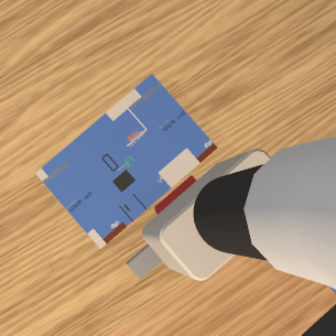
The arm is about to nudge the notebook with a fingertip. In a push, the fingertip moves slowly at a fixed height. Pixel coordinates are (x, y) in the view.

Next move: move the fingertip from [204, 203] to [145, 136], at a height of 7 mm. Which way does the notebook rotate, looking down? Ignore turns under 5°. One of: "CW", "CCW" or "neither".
CCW
